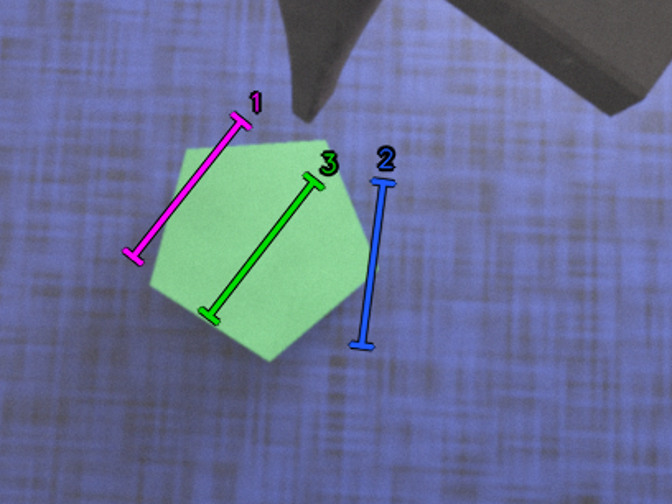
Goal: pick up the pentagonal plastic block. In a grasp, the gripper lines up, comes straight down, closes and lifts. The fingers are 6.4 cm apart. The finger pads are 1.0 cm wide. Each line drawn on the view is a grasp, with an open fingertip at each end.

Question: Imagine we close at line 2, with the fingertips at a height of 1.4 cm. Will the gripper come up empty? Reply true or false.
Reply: true
